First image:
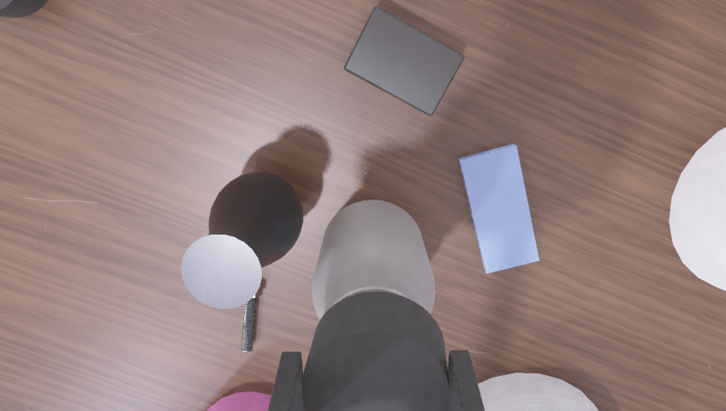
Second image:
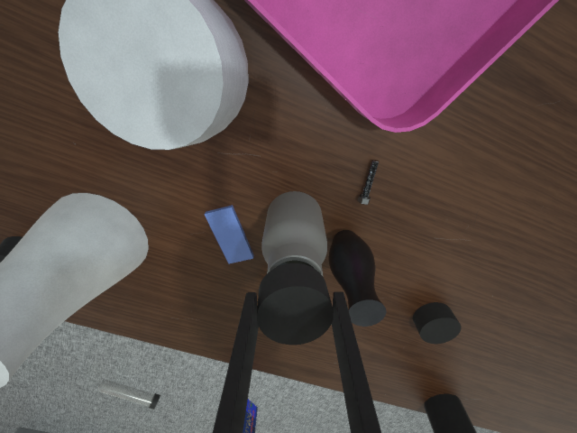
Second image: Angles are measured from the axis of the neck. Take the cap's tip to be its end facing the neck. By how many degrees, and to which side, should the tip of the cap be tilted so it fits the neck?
4° to the right
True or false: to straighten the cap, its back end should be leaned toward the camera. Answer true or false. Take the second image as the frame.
false
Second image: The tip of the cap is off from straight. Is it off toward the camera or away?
away
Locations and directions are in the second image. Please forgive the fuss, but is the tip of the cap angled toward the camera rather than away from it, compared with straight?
No
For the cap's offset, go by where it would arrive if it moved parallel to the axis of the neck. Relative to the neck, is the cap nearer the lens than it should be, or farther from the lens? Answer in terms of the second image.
Farther
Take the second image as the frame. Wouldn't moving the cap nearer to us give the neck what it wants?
Yes
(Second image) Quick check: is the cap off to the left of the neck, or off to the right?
It's off to the left.
